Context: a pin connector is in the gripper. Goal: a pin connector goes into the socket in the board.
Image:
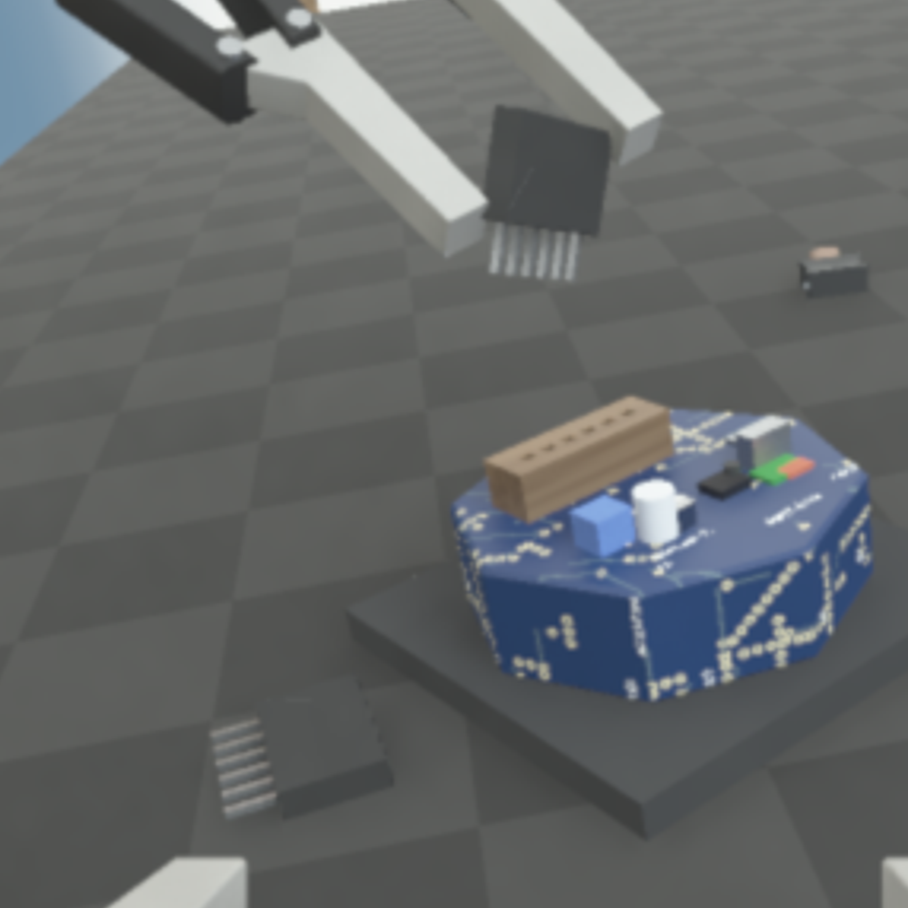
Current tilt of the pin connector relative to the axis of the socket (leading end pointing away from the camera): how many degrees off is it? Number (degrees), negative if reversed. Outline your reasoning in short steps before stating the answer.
If it were straight, the pin connector would be seen about 74° from end-on
It's seen about 88° from end-on
Its upper end leans 88 - 74 = 14° further from the camera, so its leading end points nearer to the camera
So: -14
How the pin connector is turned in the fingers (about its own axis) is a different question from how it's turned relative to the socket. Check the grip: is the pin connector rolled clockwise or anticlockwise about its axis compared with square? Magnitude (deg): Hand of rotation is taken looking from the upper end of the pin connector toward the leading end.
19 degrees anticlockwise
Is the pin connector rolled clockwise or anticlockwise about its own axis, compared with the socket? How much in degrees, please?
19 degrees anticlockwise
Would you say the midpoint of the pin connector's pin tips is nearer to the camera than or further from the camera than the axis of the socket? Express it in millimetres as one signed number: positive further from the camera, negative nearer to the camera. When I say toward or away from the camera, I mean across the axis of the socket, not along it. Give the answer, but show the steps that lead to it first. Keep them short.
Leading end at (534, 276), socket at (578, 433)
Gap along the axis ≈ 31.3 mm
Pushed straight in, it lands at (558, 427)
Its miss has a component of 9.8 px further from the camera
Scale that way ≈ 1.92 px/mm
Offset = 9.8 / 1.92 = 5.1 mm
So: 5.1
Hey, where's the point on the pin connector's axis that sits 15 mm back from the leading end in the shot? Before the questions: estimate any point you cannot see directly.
(546, 196)
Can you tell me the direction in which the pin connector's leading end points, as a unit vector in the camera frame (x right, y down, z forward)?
[-0.15, 0.96, 0.22]
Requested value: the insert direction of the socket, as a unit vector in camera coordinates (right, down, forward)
[0.14, 0.88, 0.44]
